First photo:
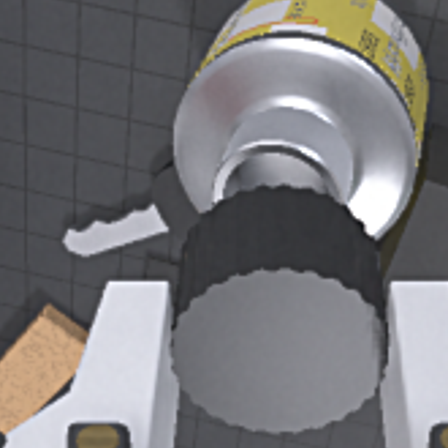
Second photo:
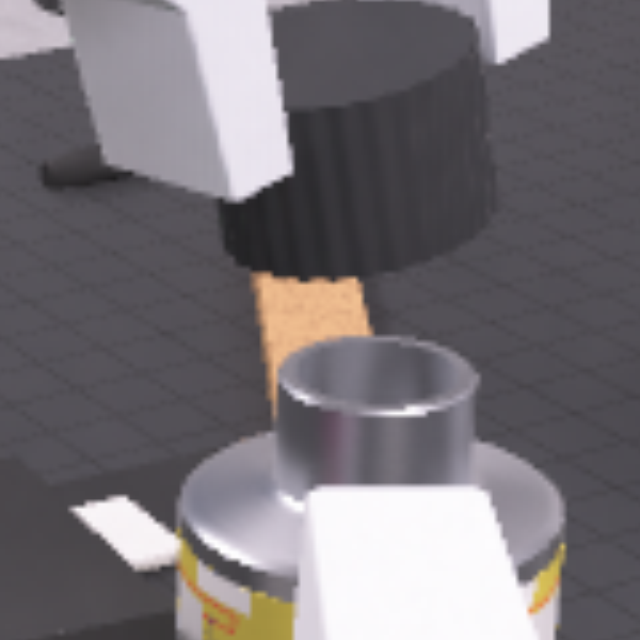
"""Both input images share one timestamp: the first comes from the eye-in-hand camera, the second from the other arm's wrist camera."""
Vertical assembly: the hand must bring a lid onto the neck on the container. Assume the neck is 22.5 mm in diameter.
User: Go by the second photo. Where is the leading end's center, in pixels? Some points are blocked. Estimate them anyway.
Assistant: (359, 219)
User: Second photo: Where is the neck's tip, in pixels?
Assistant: (377, 371)
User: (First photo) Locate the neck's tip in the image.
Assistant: (276, 203)
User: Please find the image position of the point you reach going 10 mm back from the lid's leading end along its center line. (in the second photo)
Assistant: (347, 134)
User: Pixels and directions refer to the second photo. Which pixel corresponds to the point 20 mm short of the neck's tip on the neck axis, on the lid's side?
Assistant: (385, 203)
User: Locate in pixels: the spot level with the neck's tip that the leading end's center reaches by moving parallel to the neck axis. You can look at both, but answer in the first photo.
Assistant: (299, 205)
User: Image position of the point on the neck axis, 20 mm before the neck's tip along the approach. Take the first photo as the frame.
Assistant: (253, 270)
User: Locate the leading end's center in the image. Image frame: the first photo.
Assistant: (279, 269)
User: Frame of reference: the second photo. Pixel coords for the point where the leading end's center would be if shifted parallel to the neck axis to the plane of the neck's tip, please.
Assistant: (352, 380)
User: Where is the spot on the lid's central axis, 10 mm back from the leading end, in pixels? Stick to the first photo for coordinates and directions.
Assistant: (279, 312)
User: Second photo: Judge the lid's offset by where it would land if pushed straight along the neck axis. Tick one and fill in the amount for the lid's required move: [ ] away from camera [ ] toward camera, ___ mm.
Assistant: Away from camera, 2.8 mm
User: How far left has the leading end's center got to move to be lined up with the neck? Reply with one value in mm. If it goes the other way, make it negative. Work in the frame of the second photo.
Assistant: -2.7
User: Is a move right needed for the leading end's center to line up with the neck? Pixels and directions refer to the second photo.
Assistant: Yes
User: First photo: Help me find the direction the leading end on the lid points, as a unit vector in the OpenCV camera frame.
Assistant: [0.00, -0.66, 0.75]
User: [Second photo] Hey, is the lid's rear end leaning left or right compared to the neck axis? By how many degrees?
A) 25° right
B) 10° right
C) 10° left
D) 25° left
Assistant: C
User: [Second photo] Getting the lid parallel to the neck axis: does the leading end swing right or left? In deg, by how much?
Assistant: 10° left
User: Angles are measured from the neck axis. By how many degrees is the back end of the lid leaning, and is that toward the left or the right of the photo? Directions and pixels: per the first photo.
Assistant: 11°, toward the right.
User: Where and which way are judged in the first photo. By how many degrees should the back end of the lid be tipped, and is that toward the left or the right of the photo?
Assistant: 11°, toward the left.
